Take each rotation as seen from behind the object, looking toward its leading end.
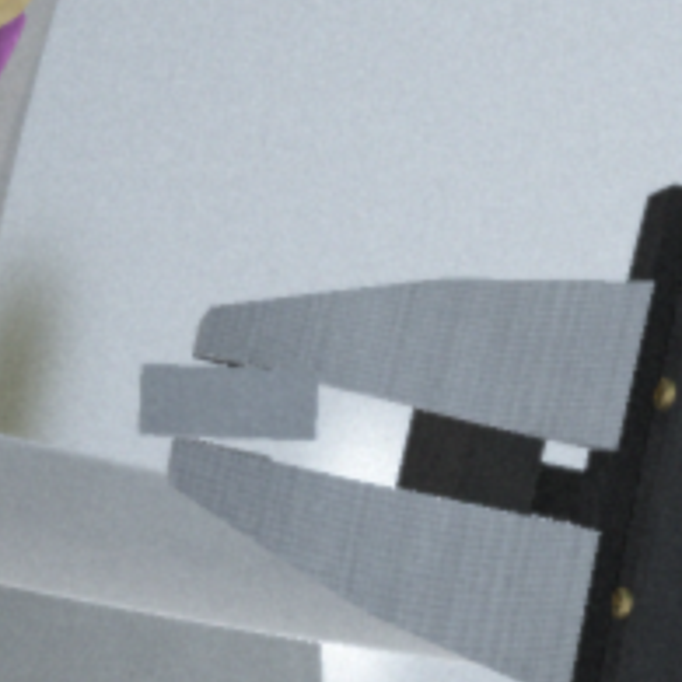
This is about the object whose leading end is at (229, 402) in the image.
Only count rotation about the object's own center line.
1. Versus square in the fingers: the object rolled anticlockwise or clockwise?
Clockwise
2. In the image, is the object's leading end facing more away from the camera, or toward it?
Toward
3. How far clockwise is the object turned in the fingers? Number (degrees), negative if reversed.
10.7
